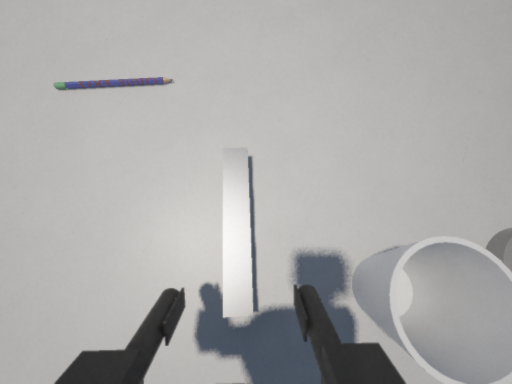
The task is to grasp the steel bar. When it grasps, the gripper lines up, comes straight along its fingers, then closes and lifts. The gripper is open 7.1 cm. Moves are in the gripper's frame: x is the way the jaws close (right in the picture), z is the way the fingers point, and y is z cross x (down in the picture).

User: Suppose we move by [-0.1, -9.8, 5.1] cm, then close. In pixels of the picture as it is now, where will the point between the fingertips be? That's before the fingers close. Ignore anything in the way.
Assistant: [238, 146]

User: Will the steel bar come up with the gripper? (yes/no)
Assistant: no

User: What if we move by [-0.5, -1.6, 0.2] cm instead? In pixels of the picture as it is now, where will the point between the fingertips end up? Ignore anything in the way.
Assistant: [231, 271]

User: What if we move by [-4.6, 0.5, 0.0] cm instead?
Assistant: [169, 304]

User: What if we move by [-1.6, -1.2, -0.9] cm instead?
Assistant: [212, 286]

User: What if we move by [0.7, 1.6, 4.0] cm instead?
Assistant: [250, 282]
